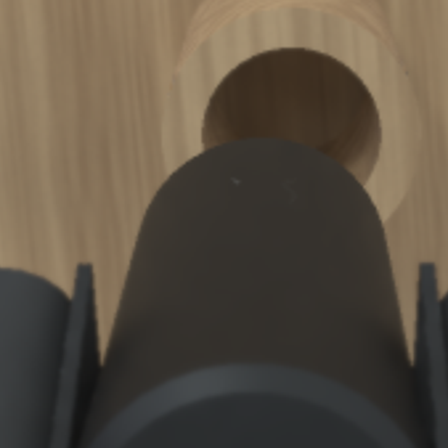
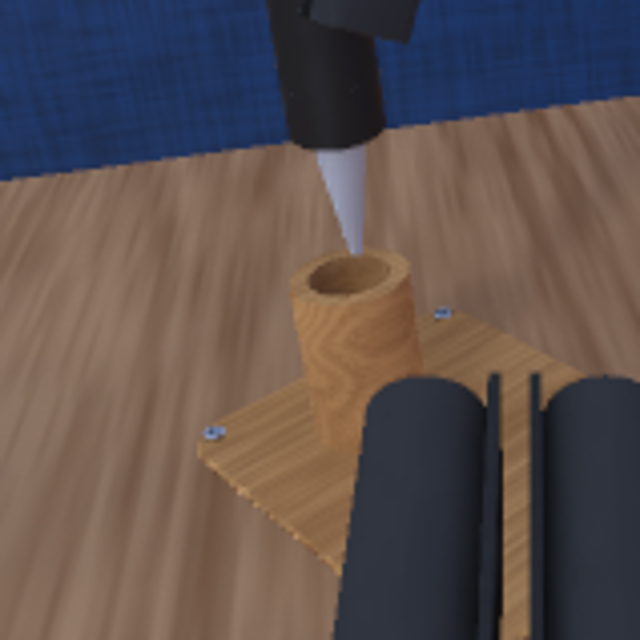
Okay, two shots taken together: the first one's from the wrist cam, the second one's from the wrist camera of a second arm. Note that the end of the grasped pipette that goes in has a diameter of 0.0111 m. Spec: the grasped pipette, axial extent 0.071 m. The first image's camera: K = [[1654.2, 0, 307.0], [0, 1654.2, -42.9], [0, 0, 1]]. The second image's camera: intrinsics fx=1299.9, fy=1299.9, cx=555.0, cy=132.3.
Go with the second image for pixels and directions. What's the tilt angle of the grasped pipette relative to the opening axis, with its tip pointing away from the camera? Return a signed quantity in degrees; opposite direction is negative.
-0.1

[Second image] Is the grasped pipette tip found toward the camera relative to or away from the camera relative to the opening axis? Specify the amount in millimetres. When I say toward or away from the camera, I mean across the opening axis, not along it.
1.7 mm toward
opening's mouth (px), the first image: (291,135)
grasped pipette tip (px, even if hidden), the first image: (265,163)
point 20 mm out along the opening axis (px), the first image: (293,195)
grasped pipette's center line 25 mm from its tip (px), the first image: (262,251)
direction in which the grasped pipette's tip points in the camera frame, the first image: [-0.02, -0.15, 0.99]
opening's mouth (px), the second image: (349,275)
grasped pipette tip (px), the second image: (356,253)
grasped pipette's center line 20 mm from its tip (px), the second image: (342,162)
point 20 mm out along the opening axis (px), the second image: (334,186)
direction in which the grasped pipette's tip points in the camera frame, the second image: [0.08, 0.92, 0.38]
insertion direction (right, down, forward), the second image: [0.08, 0.92, 0.38]
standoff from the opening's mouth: 5.5 mm
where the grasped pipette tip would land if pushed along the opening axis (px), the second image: (360,276)
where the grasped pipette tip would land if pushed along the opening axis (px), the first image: (265,148)
